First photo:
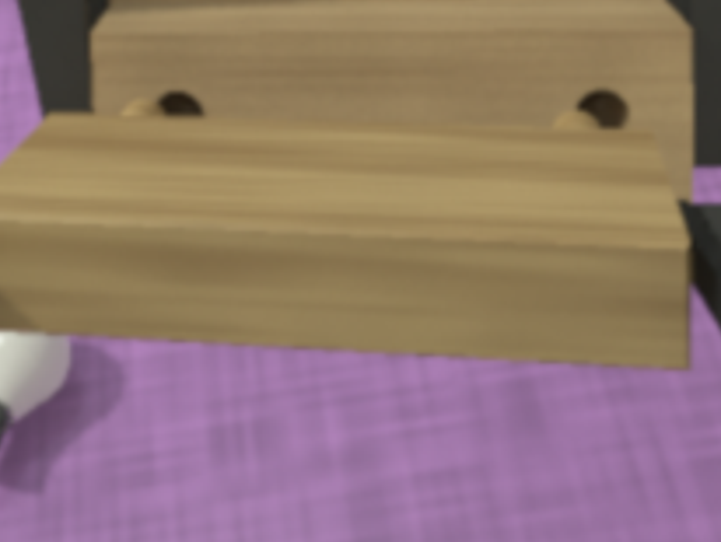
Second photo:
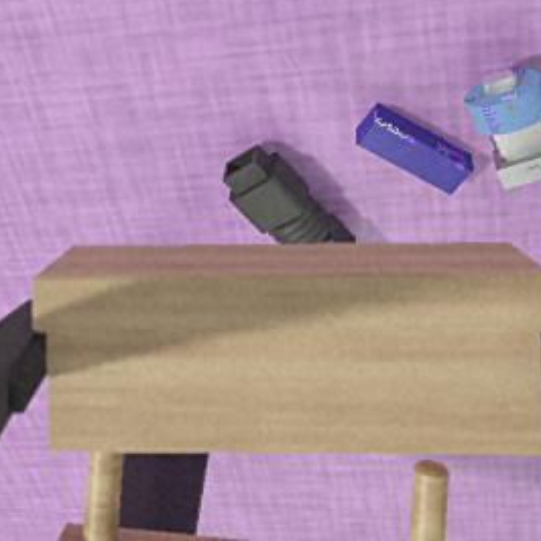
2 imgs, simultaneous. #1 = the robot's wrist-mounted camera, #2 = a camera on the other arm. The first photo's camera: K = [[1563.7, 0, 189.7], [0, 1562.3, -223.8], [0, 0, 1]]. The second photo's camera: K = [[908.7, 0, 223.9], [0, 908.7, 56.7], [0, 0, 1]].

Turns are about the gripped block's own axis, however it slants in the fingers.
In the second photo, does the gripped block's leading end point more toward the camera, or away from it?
Toward
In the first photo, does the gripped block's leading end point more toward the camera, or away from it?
Away
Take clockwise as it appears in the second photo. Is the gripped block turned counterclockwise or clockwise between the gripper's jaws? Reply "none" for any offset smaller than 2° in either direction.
none
